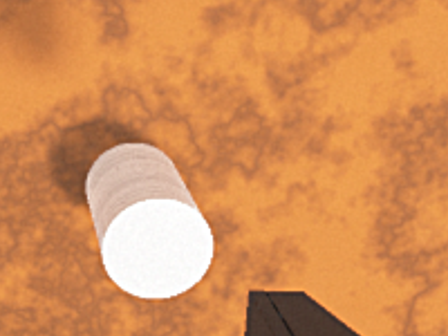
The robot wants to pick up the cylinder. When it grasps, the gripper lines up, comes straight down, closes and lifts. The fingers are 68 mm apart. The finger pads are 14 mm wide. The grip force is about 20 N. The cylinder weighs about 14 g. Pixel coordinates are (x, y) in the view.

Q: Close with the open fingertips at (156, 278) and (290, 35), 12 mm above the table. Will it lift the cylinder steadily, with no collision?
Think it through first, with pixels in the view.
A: Way in: clear.
The fingers overlap it by 22 mm from their tips.
They only catch its edge, so the first finger pushes it aside.
Answer: No.
